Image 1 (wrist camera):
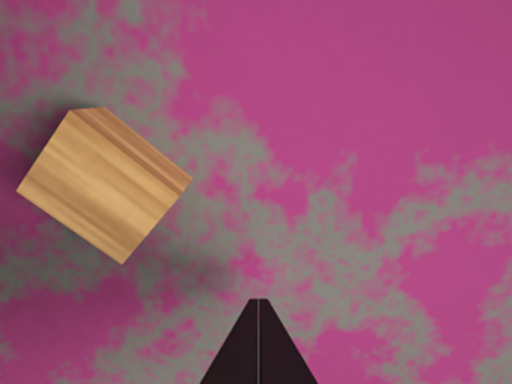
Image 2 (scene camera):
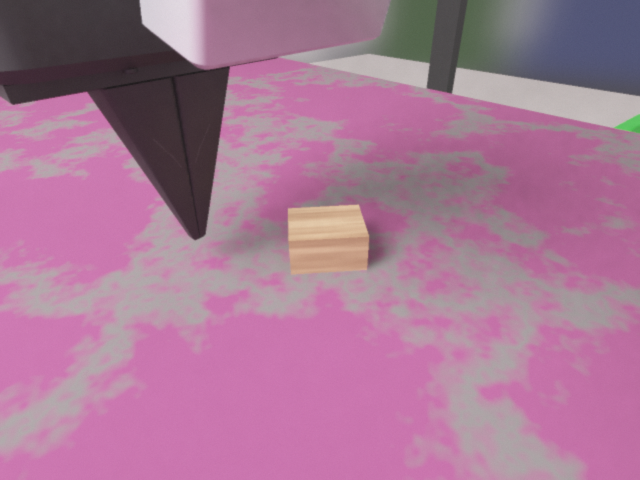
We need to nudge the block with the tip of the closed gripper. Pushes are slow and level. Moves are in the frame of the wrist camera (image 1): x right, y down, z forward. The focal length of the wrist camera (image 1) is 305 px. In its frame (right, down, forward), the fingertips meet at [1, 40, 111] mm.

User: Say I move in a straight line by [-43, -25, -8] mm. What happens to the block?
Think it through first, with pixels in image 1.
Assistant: The push goes from [258, 302] to [130, 237].
In image 1, it goes mostly left.
The center of mass is at [112, 184]. Projected to the push's height, it's at [105, 188].
The push's line passes below the center of mass.
Pushing left, below the center of mass, turns it clockwise.
Answer: It slides, and turns clockwise by about 10° (seen from above).

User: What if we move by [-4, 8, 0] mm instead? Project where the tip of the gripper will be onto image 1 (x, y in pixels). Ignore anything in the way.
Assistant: [246, 323]

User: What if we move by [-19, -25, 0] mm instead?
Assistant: [205, 234]

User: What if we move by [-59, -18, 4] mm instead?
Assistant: [104, 250]

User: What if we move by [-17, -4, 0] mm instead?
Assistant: [213, 293]

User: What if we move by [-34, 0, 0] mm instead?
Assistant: [166, 302]

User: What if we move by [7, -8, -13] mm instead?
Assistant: [280, 292]
